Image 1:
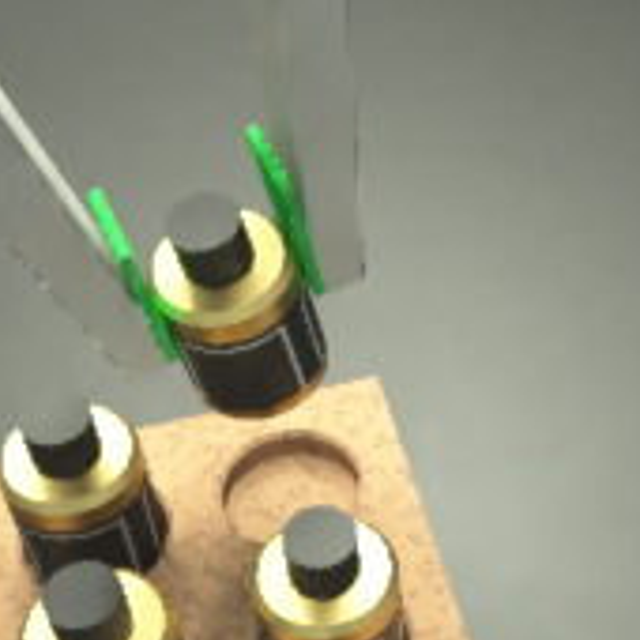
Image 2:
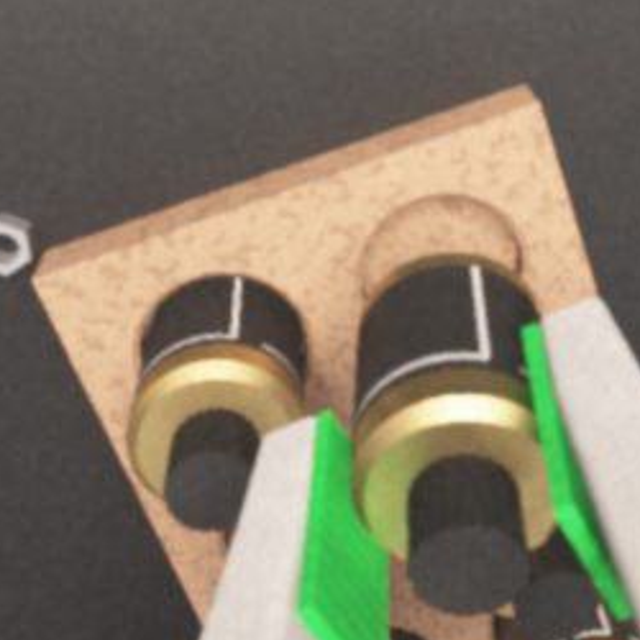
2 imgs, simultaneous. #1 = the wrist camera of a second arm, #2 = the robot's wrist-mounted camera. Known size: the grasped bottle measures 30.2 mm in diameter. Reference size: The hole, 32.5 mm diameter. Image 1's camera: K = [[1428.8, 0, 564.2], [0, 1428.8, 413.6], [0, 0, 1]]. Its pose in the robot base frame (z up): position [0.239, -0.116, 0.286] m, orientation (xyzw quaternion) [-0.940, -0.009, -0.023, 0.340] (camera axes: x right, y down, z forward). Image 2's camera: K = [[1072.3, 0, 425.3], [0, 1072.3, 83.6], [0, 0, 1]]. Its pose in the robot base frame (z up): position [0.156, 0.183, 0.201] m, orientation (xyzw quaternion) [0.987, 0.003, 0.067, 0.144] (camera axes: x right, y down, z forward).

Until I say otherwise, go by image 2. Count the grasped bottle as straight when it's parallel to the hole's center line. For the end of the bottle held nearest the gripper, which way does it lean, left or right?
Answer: left
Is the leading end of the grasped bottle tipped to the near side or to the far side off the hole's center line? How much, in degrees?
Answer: 5 degrees to the near side
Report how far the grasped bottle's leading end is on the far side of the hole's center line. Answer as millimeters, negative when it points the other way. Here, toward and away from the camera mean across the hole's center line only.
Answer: -8.9
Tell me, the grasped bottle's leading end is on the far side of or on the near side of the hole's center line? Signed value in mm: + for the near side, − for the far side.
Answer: 8.9
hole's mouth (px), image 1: (291, 486)
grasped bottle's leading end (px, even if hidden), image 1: (262, 368)
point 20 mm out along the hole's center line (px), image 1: (282, 433)
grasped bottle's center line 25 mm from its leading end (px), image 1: (235, 300)
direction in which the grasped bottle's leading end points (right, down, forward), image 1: [0.05, 0.54, 0.84]
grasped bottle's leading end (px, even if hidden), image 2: (450, 323)
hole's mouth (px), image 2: (443, 276)
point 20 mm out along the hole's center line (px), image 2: (459, 327)
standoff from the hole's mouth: 32.9 mm
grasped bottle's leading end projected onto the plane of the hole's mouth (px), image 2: (424, 239)
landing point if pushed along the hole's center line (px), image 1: (278, 459)
